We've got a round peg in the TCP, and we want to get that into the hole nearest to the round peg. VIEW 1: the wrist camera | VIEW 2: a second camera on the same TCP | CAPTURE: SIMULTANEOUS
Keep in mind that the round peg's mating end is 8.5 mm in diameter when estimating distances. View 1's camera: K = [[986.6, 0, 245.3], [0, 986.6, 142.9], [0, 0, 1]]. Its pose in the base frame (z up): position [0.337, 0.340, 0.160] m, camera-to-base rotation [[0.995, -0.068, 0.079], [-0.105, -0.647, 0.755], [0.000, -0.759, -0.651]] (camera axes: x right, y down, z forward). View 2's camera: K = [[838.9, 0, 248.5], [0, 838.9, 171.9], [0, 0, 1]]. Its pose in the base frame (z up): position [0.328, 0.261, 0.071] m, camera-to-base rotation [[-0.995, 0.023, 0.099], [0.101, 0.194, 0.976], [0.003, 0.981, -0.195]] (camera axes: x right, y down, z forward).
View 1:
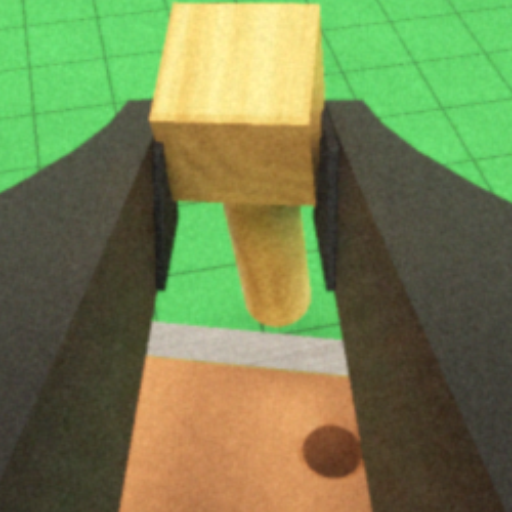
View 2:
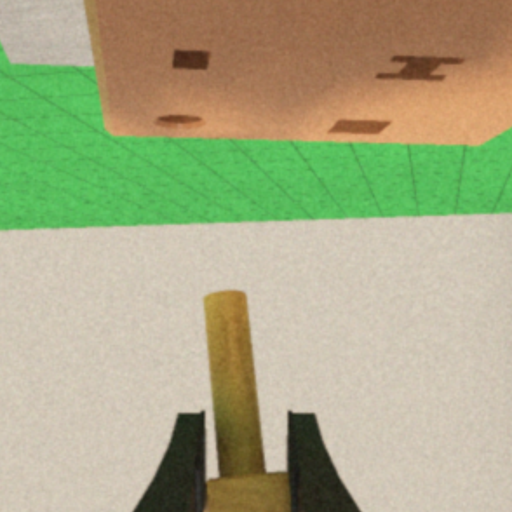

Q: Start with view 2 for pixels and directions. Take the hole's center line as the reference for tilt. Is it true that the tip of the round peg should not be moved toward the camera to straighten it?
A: No

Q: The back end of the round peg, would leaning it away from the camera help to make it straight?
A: Yes

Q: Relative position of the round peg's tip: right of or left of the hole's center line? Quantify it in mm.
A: Right, 9.0 mm

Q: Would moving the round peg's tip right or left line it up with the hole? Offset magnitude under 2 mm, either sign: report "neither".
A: Left

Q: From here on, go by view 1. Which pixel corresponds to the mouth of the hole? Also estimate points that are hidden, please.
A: x=332, y=447

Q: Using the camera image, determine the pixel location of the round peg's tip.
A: x=277, y=296

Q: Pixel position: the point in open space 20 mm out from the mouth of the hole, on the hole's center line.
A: x=340, y=366

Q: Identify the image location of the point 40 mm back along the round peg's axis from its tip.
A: x=245, y=106

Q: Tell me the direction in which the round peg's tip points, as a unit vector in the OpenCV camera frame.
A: [0.10, 0.58, 0.81]

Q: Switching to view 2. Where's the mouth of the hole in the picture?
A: x=180, y=122

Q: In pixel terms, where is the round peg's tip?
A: x=224, y=296

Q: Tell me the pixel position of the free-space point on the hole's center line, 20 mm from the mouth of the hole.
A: x=178, y=221

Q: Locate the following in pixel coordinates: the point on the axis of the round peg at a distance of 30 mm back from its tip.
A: x=241, y=459

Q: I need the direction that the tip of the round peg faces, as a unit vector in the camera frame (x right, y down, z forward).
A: [-0.11, -0.90, 0.42]

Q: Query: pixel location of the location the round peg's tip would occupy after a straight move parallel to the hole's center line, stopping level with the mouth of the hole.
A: x=225, y=122

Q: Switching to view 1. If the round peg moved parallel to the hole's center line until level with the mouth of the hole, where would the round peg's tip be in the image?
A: x=272, y=447
